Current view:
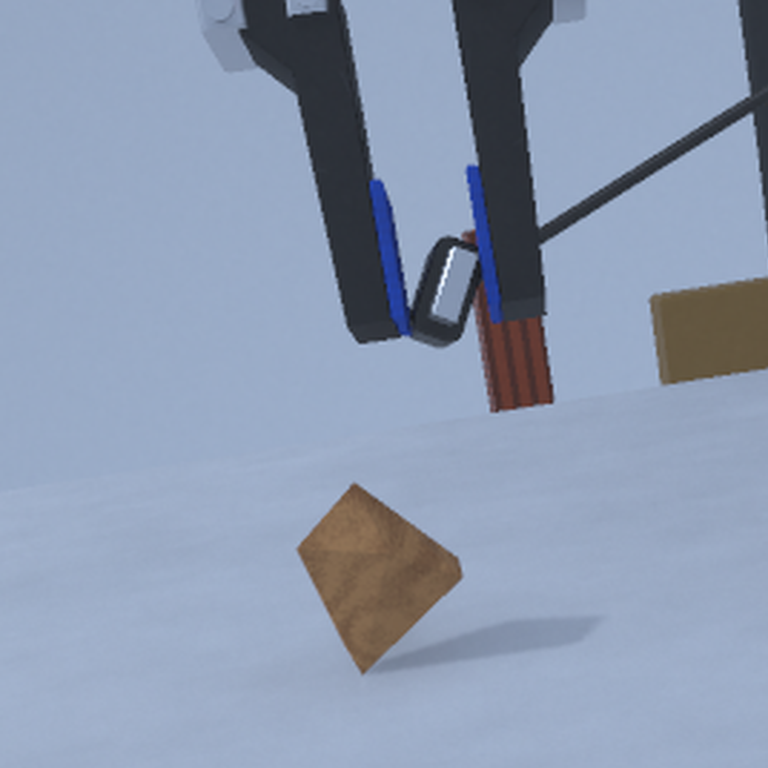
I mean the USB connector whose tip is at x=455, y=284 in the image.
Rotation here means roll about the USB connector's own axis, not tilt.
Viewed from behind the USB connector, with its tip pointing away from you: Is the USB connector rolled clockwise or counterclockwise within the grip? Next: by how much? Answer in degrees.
Counterclockwise, 28°
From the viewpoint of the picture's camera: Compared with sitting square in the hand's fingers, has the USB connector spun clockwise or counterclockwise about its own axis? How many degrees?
Clockwise, 28°
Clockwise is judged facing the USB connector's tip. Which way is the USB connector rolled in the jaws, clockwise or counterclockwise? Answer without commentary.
Clockwise
